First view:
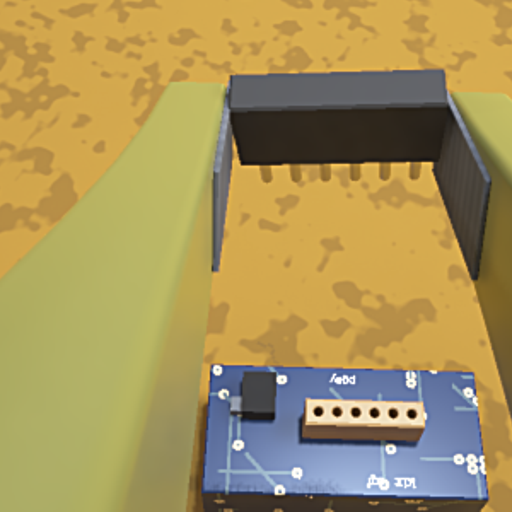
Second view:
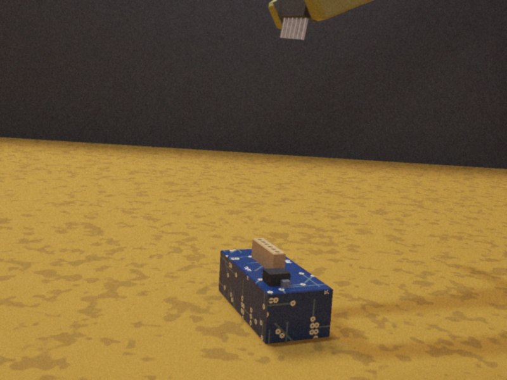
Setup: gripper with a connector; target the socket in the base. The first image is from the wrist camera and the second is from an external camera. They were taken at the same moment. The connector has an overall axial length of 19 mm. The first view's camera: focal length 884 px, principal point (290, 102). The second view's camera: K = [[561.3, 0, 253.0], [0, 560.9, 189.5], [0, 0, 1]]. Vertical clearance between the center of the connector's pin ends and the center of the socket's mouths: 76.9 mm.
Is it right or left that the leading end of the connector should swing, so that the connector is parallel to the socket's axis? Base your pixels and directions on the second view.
Right

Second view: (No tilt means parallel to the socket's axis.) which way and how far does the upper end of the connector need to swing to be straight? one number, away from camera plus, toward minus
+3°

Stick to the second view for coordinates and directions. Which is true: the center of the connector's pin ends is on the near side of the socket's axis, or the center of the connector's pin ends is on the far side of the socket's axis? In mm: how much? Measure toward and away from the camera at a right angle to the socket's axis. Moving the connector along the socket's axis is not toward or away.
Near side, 10 mm

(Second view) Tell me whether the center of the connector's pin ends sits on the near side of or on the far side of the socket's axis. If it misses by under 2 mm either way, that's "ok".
Near side
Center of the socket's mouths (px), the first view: (365, 412)
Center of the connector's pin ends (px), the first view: (340, 176)
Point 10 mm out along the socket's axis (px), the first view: (371, 392)
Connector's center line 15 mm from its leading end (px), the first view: (337, 109)
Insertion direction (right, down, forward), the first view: [-0.04, 0.62, 0.78]
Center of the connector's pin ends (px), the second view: (291, 38)
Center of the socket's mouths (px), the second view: (268, 245)
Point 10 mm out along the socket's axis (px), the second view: (270, 220)
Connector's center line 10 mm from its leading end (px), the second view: (297, 9)
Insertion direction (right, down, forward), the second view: [-0.05, 0.98, 0.17]
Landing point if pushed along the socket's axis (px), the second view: (277, 253)
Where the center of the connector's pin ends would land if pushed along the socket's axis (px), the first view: (306, 406)

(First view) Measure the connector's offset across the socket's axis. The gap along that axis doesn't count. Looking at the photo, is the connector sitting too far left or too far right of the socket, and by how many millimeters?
Too far left, 11 mm

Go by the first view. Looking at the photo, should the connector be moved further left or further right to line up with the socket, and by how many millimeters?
Further right, 11 mm
